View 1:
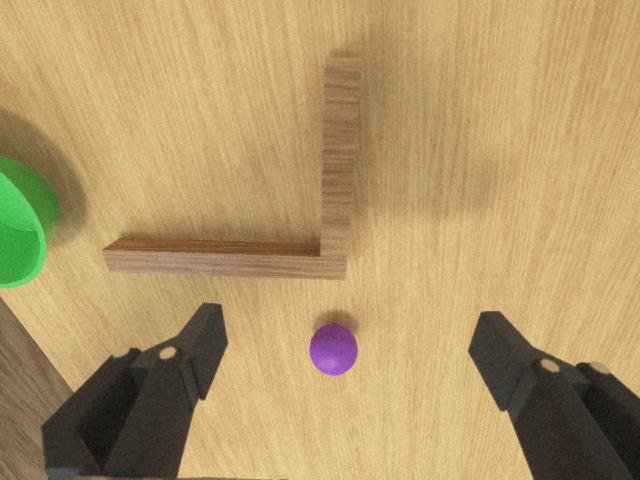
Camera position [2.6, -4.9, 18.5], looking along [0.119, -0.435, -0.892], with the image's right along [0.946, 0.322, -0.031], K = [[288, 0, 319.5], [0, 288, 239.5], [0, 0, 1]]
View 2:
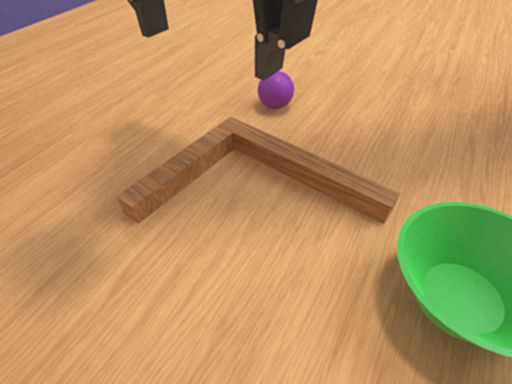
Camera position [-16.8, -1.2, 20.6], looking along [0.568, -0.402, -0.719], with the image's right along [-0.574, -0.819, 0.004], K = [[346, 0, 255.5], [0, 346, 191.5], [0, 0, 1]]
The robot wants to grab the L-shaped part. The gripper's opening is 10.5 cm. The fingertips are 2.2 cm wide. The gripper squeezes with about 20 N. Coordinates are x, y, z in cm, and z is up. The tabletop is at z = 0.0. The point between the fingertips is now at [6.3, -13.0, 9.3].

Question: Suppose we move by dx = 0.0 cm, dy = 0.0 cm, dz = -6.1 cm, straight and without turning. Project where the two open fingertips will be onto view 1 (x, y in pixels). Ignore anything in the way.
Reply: [257, 253] and [428, 257]

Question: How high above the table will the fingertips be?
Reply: 3.1 cm

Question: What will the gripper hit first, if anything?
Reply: Nothing

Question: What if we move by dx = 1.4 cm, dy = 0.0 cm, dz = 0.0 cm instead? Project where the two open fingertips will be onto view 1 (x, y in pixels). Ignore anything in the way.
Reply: [257, 332] and [502, 340]

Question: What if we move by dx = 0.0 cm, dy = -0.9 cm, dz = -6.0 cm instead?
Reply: [254, 265] and [422, 269]

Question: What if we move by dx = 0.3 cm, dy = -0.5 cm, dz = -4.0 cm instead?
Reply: [252, 280] and [440, 285]

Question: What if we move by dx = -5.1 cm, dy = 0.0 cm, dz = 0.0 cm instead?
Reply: [102, 290] and [361, 297]
